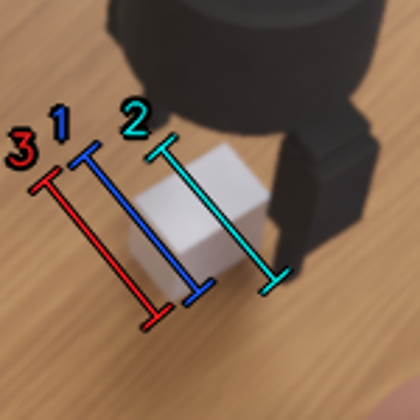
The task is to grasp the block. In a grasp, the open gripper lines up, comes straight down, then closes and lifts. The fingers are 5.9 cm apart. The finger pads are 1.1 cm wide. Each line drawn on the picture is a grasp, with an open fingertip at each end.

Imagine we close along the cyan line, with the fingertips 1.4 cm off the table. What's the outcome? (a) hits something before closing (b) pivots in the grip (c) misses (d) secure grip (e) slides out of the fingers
d
